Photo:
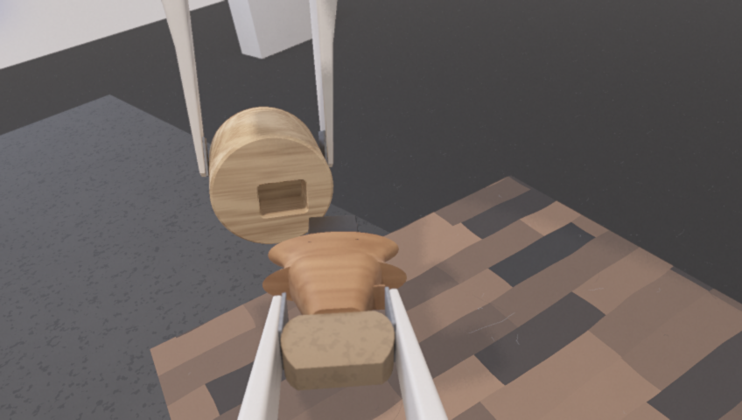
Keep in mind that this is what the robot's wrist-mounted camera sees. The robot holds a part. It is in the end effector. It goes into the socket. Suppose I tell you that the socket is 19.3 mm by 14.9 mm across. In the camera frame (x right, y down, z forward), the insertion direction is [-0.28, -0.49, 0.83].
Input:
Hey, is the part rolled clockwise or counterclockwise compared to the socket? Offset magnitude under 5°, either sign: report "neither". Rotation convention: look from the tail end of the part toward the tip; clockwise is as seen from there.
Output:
neither
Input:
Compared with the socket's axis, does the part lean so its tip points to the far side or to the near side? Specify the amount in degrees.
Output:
6.7° to the far side
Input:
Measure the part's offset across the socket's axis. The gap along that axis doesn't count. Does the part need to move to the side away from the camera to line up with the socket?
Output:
No
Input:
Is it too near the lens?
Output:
No
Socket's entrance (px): (283, 199)
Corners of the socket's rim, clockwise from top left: (257, 185), (305, 179), (308, 211), (261, 218)
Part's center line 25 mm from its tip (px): (334, 267)
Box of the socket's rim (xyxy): [257, 179, 308, 218]
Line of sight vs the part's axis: 27.7°
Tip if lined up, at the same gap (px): (293, 235)
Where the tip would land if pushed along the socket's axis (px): (318, 195)
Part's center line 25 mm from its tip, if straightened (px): (349, 270)
